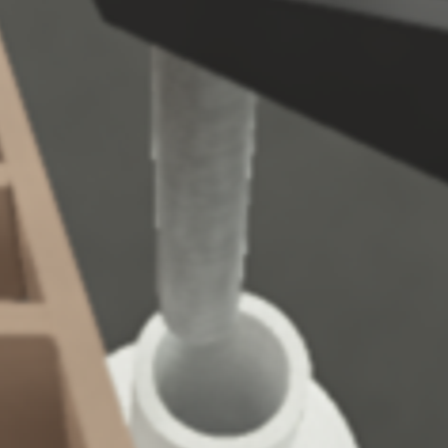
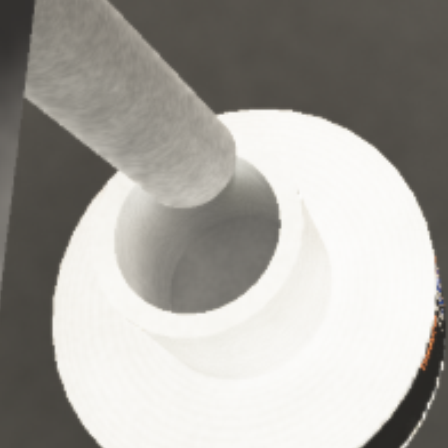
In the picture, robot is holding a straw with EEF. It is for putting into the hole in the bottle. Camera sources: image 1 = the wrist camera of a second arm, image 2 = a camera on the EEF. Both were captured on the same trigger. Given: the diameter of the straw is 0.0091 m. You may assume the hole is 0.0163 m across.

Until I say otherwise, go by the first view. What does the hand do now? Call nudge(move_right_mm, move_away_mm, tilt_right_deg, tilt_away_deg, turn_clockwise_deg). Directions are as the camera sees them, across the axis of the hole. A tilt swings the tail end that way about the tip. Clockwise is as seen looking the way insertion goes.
nudge(3.8, -2.6, 3, 5, 0)
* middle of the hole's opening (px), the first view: [221, 370]
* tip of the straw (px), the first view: [199, 304]
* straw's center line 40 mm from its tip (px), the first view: [203, 118]
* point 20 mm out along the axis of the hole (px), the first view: [237, 283]
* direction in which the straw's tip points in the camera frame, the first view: [-0.01, 0.64, 0.77]
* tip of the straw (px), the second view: [189, 160]
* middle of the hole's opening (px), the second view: [197, 229]
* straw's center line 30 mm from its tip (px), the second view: [84, 64]
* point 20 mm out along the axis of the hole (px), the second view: [159, 181]
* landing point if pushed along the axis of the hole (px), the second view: [205, 184]
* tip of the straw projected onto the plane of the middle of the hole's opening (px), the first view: [193, 344]
